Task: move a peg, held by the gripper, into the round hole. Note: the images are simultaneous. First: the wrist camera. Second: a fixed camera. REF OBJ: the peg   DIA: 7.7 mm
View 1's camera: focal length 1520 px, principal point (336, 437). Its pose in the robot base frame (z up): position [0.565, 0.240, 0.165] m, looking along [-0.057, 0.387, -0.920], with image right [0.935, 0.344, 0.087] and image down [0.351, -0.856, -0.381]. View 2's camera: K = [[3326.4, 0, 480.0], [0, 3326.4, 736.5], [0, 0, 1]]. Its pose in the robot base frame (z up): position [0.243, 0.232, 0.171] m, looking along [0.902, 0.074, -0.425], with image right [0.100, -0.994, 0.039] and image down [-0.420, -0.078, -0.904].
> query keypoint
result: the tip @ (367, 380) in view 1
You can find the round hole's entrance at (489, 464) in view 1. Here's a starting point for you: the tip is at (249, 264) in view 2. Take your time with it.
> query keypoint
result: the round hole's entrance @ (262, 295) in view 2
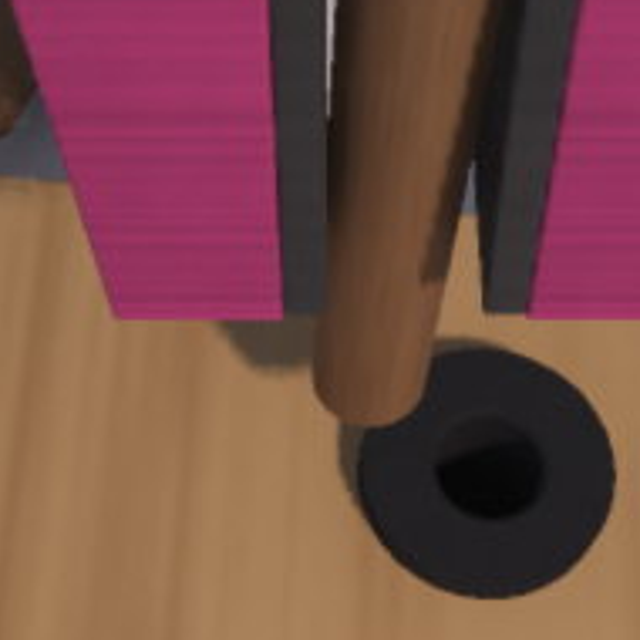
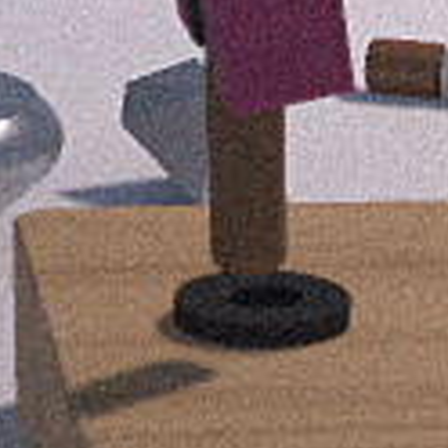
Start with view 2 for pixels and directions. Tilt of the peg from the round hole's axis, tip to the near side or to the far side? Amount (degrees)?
3° to the far side
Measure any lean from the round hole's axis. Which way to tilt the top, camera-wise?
Away from the camera.
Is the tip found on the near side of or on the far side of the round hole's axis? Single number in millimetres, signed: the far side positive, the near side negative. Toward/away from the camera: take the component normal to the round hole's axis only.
-9.8
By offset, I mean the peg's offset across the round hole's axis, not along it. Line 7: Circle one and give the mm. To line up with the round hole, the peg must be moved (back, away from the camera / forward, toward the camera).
Back, away from the camera, 9.8 mm
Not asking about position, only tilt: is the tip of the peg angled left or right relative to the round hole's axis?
right
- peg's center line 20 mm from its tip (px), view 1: (390, 216)
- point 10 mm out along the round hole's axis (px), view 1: (517, 408)
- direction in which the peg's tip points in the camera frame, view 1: [-0.04, 0.42, 0.91]
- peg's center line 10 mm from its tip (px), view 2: (246, 168)
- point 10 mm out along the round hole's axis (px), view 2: (264, 201)
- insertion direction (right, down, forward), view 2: [-0.04, 0.90, 0.42]
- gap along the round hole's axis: 6.4 mm
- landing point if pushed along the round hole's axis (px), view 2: (248, 325)
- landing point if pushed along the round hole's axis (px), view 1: (358, 417)
